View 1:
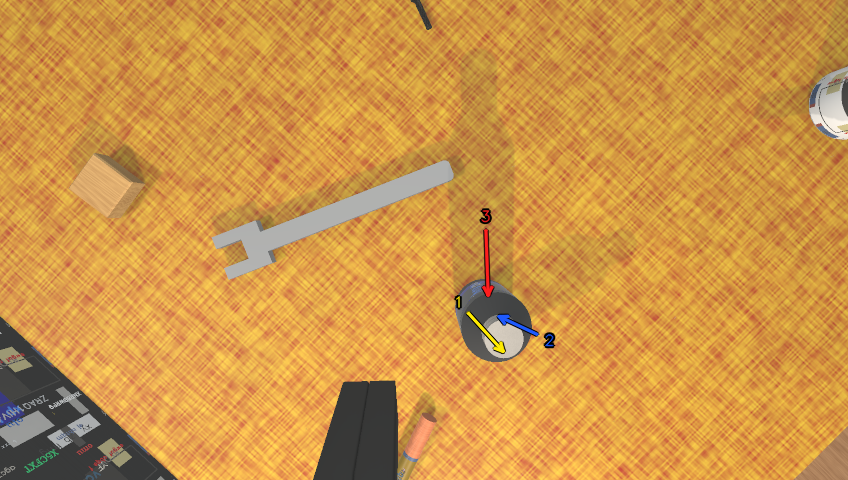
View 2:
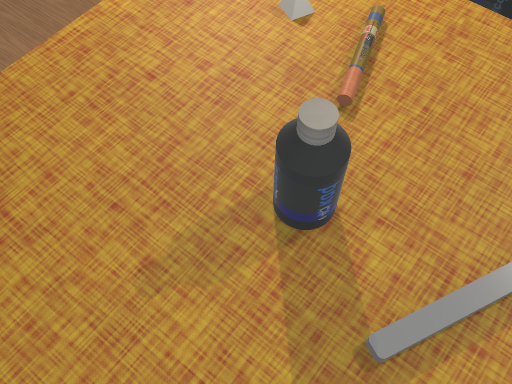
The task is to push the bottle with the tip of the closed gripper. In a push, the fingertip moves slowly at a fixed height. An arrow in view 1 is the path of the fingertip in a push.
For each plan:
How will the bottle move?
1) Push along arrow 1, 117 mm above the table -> It starts to tip over.
